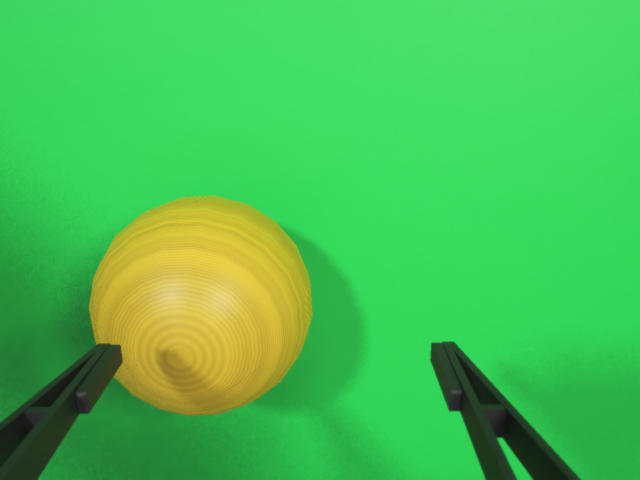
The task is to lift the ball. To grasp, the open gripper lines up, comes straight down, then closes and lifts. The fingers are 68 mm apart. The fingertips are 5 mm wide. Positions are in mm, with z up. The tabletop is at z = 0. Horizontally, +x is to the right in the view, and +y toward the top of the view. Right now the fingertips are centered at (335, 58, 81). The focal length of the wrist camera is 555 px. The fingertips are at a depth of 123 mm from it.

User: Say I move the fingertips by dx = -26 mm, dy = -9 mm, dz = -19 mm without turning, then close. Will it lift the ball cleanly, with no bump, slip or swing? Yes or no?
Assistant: No

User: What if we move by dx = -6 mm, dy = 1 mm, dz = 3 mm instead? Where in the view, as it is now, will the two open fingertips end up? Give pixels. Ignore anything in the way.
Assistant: (86, 354) and (403, 352)

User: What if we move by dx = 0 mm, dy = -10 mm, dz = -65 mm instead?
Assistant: (190, 282) and (391, 281)

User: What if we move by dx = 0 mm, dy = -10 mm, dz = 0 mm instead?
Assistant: (127, 390) and (427, 388)

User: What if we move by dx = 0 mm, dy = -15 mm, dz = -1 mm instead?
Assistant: (130, 407) and (425, 405)

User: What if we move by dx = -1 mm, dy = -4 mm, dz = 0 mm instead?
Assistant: (120, 368) and (425, 367)
